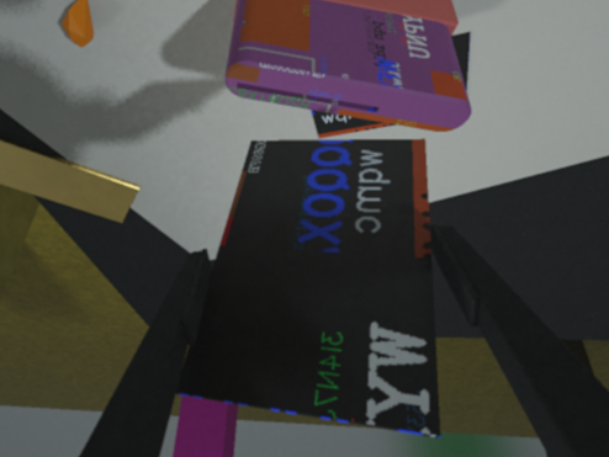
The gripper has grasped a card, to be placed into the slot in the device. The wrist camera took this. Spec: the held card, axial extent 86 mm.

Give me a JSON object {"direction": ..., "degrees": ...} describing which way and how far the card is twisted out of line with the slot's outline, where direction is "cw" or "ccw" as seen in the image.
{"direction": "ccw", "degrees": 20}
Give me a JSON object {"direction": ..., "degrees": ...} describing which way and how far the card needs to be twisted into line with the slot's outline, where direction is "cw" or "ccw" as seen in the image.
{"direction": "cw", "degrees": 20}
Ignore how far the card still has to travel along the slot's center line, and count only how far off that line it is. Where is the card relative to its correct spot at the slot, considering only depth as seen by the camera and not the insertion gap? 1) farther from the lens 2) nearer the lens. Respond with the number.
2
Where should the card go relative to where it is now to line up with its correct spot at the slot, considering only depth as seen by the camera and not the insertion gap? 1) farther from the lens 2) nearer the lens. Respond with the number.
1
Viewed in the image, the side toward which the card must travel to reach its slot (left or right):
Left
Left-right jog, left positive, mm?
8 mm
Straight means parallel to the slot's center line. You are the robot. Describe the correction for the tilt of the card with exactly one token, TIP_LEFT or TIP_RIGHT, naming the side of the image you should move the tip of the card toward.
TIP_LEFT
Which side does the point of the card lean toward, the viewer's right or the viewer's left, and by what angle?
The viewer's right, 6°
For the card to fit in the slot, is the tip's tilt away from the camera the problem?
Yes
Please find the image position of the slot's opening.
(308, 97)
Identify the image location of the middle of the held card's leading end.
(333, 140)
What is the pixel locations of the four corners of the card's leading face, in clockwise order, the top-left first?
(255, 139), (420, 138), (420, 140), (255, 142)
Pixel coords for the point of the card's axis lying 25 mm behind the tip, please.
(326, 197)
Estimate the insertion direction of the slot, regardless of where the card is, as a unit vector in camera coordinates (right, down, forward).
[0.10, -0.82, 0.56]
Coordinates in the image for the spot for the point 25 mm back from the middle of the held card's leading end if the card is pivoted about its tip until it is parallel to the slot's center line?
(335, 202)
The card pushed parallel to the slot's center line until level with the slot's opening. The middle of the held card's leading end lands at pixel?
(331, 70)
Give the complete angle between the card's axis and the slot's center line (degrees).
8
